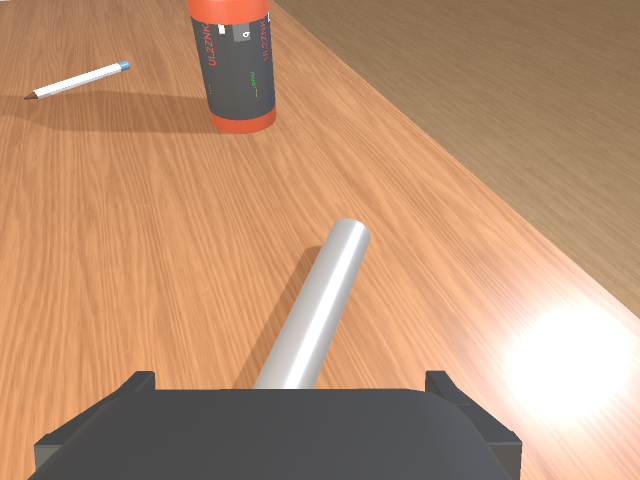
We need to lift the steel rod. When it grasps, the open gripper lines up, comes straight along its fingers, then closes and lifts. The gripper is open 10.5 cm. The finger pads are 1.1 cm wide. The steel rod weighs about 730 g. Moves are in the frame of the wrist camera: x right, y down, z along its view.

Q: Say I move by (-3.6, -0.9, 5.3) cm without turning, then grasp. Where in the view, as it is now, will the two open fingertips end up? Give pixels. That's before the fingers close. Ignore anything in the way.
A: (130, 332) and (330, 332)

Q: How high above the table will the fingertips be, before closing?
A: 2.7 cm

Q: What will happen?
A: It slips out of the fingers as they lift.
